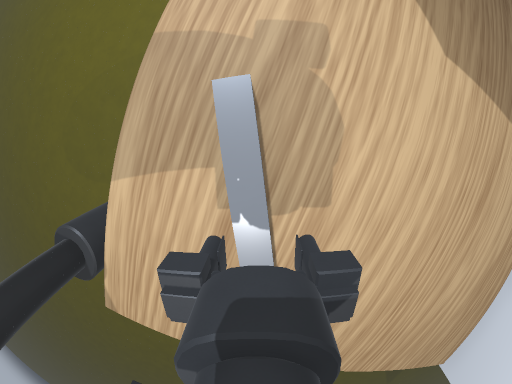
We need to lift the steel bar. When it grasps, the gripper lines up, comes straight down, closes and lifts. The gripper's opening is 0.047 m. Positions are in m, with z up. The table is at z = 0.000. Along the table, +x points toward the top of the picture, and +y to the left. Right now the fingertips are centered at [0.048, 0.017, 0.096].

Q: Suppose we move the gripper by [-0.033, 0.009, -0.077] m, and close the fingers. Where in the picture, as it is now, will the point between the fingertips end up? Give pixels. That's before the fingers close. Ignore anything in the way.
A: [251, 244]

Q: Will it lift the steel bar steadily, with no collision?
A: No.

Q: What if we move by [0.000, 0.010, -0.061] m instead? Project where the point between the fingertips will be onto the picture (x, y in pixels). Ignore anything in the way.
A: [250, 219]

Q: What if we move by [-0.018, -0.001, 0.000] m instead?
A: [261, 272]

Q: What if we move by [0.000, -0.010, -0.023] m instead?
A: [274, 237]

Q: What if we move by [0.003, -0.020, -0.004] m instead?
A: [290, 244]

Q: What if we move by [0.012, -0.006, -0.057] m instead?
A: [267, 207]

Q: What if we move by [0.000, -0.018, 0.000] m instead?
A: [286, 251]

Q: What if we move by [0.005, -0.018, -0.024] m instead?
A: [284, 230]

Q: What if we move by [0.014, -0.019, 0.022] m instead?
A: [294, 247]
